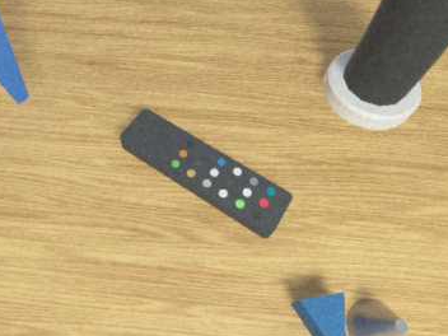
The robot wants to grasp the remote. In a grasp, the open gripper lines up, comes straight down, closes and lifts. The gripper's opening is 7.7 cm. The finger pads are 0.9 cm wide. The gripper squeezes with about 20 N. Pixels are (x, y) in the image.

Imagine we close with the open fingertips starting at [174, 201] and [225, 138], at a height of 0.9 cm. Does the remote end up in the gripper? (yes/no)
yes
